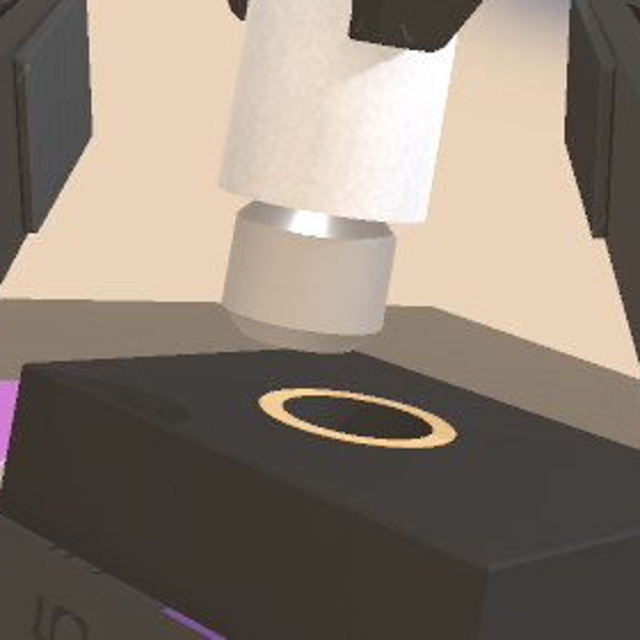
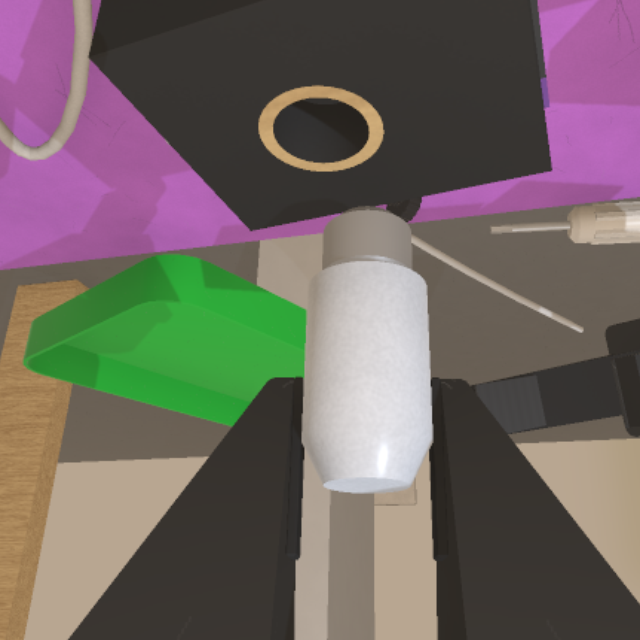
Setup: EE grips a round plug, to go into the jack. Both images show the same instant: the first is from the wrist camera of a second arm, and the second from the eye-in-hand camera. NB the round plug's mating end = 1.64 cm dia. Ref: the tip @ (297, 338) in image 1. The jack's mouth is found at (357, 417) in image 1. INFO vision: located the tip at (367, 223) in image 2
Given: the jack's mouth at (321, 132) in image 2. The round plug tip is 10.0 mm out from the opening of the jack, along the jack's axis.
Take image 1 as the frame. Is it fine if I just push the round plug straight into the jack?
No. Move the round plug 8 mm to the right and 14 mm away from the viewer. Then slide it straight in.
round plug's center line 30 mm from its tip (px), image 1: (348, 45)
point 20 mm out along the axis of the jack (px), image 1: (388, 236)
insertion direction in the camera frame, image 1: [-0.17, 0.99, -0.02]
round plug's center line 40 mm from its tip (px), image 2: (367, 433)
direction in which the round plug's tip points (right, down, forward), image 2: [0.01, -0.92, 0.40]
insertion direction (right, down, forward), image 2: [0.01, -0.92, 0.40]
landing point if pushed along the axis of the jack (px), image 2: (367, 179)
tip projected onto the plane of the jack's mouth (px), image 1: (280, 437)

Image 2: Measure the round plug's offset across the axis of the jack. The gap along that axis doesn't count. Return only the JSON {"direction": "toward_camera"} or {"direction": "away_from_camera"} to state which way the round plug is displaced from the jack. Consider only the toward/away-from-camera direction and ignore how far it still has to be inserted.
{"direction": "away_from_camera"}

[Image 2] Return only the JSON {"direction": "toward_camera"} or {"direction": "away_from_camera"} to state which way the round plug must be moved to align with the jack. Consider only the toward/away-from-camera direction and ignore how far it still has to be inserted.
{"direction": "toward_camera"}
